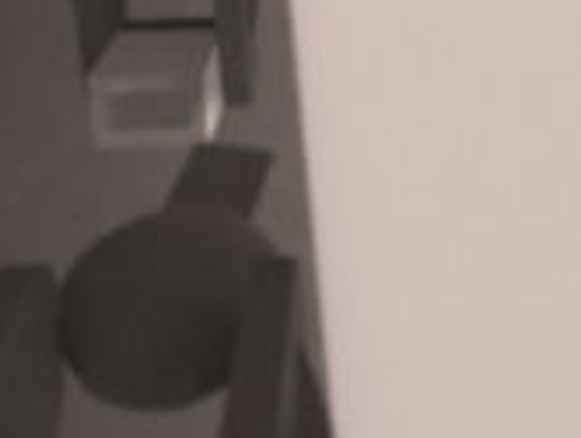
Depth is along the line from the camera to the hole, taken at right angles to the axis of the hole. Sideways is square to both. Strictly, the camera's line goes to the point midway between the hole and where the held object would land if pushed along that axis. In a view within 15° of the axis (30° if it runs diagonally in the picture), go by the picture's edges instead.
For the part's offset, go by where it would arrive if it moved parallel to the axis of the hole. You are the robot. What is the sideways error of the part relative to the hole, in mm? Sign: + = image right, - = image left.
+9.4 mm

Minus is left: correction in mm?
-9.4 mm

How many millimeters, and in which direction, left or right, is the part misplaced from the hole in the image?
9.4 mm, right

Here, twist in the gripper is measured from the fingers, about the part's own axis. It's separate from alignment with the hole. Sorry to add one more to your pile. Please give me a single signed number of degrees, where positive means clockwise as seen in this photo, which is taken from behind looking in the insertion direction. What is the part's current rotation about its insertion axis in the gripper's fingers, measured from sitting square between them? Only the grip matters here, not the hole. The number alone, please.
9

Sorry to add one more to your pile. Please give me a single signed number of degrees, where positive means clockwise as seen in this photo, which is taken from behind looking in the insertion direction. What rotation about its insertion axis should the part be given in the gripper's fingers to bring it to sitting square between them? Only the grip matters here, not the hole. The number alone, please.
-9

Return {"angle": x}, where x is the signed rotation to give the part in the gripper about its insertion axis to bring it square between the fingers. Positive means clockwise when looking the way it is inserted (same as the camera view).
{"angle": -9}

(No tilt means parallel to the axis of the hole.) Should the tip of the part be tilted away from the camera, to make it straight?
Yes

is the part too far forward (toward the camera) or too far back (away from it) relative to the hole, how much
too far back, 1.3 mm

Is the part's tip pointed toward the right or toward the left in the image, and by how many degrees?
Toward the right, 2°

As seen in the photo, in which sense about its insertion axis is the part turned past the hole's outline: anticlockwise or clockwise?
clockwise

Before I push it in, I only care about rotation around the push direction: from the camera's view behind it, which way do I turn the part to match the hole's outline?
Counterclockwise

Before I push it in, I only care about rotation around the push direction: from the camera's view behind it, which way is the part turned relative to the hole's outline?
Clockwise
